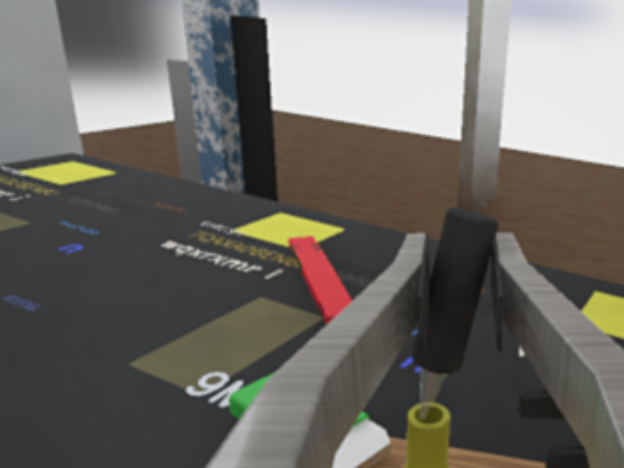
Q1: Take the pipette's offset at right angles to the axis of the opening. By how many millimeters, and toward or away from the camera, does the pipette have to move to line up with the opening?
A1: 2.9 mm away from the camera.
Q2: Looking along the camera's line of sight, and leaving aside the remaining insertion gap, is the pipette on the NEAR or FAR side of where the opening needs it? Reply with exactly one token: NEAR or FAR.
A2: NEAR
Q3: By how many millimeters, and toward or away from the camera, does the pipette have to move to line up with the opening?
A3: 2.9 mm away from the camera.
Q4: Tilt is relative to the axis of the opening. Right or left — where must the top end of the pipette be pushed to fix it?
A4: It must be pushed to the left.
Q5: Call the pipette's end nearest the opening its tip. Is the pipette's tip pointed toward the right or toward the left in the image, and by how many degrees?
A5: Toward the left, 11°
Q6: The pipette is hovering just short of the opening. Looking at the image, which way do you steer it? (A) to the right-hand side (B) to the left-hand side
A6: A
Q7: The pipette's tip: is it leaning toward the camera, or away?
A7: toward
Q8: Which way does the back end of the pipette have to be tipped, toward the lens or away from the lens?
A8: Toward the lens
